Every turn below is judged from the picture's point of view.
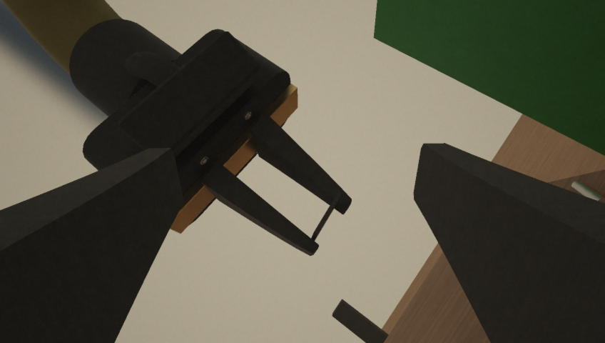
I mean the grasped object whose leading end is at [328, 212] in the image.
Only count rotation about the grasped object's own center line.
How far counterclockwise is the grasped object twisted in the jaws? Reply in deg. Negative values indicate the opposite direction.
6
